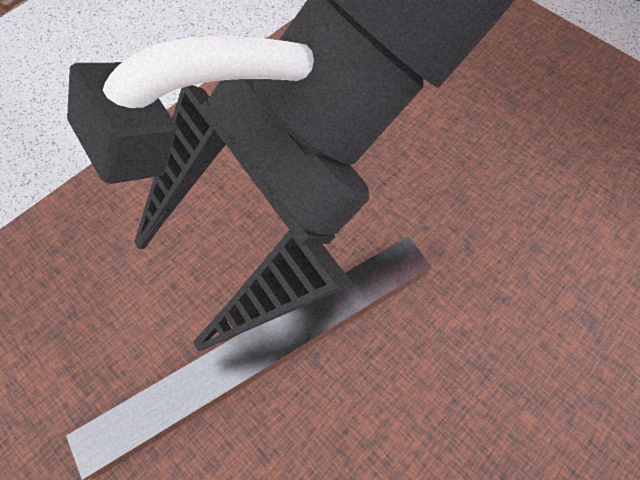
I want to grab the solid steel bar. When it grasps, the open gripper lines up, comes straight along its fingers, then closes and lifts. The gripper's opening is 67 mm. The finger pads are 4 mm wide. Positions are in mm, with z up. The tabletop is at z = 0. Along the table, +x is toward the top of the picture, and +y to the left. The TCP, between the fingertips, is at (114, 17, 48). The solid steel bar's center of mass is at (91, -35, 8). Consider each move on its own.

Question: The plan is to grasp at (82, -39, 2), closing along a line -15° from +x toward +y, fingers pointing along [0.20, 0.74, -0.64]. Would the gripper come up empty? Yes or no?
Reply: Yes

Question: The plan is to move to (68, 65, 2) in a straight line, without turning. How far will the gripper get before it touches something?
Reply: About 54 mm

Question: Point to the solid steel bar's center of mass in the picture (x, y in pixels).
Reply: (263, 347)

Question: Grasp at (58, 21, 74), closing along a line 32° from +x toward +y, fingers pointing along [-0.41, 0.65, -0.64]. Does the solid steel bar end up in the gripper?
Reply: No
